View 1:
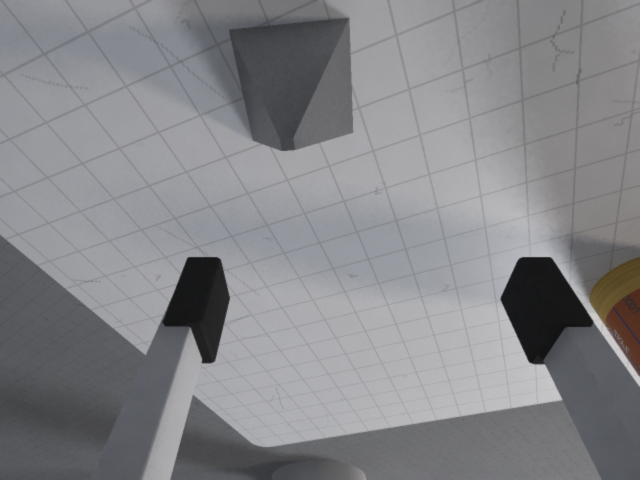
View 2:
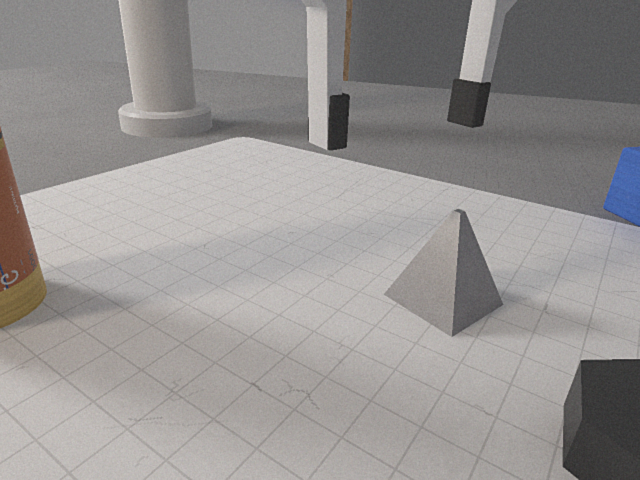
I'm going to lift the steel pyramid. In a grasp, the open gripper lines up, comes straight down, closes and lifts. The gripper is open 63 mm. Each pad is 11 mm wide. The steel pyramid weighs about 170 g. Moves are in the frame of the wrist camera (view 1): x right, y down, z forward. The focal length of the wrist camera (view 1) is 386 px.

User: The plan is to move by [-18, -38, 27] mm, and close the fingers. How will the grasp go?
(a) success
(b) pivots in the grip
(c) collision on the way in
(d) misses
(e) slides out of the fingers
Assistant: a

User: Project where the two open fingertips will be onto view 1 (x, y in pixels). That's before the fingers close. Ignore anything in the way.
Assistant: [187, 141] and [400, 140]
